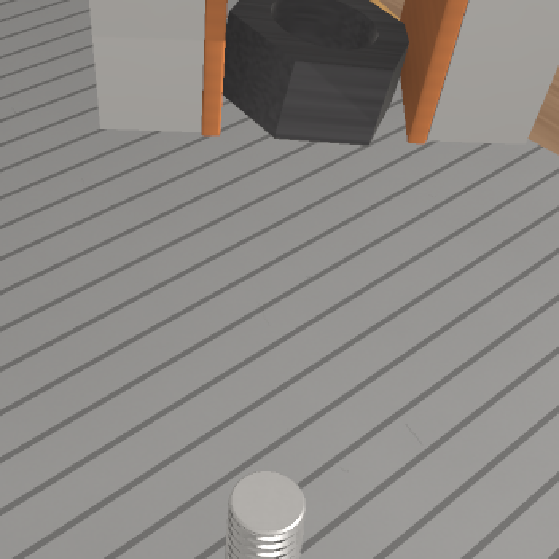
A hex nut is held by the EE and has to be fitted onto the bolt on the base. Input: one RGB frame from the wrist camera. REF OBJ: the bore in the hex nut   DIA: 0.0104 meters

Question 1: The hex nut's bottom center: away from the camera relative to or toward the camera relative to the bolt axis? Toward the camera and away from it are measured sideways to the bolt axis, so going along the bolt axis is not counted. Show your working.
Bottom at [303, 96], bolt at [267, 500]
Gap along the axis ≈ 58.3 mm
Pushed straight on, it lands at [266, 483]
Its miss has a component of 16.5 px away from the camera
Scale that way ≈ 6.51 px/mm
Offset = 16.5 / 6.51 = 2.5 mm
Final answer: Away

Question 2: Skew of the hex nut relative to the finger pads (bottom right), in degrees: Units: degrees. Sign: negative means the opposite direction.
-9

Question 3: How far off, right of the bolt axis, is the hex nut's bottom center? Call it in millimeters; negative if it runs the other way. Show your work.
Bottom at [303, 96], bolt at [267, 500]
Gap along the axis ≈ 58.3 mm
Pushed straight on, it lands at [266, 483]
Its miss has a component of 2.6 px left
Scale that way ≈ 7.88 px/mm
Offset = 2.6 / 7.88 = 0.3 mm
Final answer: -0.3

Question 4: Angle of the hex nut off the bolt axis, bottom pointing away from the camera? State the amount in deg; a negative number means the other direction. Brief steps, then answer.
Bottom at [303, 96]
10 mm back along its center line: [328, 7]
If it were straight, that would be at [311, 5]
The difference has a component of 1.0 px away from the camera
At about 4.87 px/mm, that's 1.0 / 4.87 = 0.2 mm
Its tail end leans asin(0.2 / 10) = 1° that way, so its bottom points toward the camera
Final answer: -1

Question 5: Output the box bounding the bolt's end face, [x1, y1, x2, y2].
[229, 469, 305, 533]

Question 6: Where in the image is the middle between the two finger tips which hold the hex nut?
[311, 85]

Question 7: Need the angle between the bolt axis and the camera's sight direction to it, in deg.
38 degrees
